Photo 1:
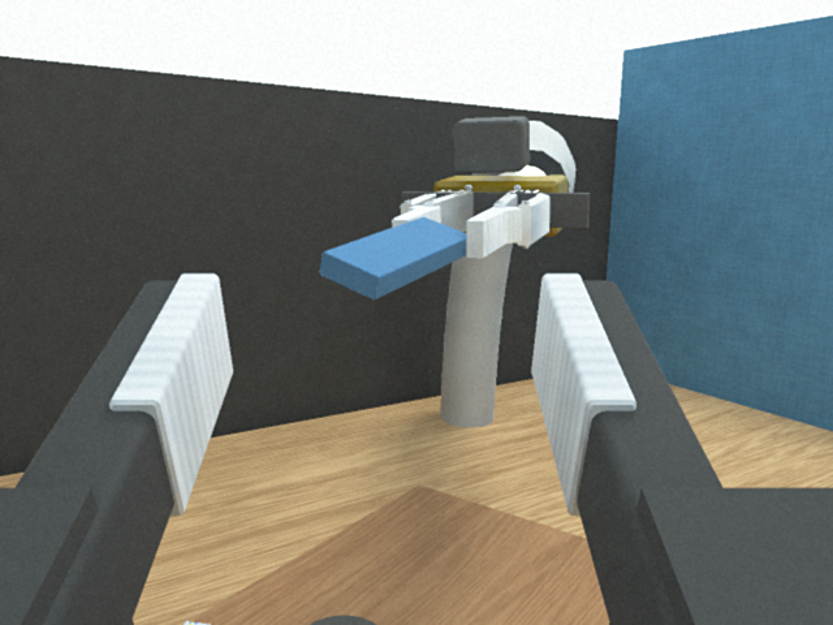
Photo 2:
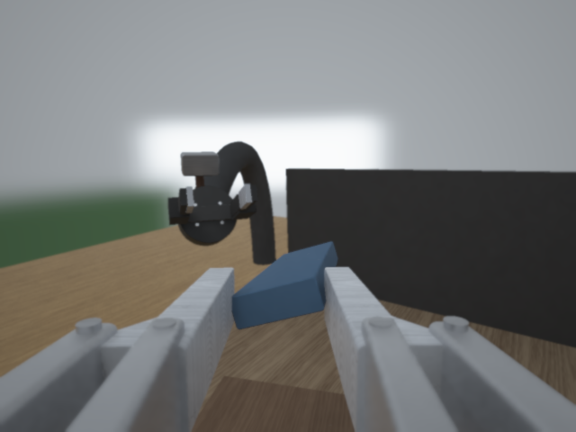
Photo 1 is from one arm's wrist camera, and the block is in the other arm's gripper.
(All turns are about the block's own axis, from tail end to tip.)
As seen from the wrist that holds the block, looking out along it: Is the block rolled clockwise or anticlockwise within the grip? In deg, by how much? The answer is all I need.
16 deg anticlockwise
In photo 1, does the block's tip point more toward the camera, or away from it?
toward
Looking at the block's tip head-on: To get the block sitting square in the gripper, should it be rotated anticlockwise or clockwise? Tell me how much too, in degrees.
16 deg anticlockwise
